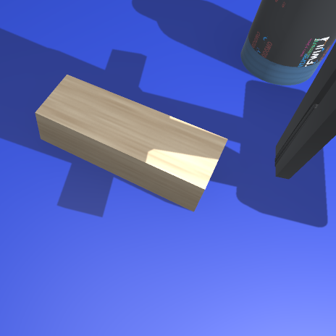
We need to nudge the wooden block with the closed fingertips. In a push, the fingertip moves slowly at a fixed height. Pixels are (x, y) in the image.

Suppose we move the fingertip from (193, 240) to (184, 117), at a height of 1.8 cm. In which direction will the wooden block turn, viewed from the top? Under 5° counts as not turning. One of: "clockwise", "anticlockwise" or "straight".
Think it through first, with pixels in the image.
In the image, it goes mostly up.
The center of mass is at (126, 139). Projected to the push's height, it's at (127, 131).
The push's line passes right of the center of mass.
Pushing up, right of the center of mass, turns it counterclockwise.
Answer: anticlockwise
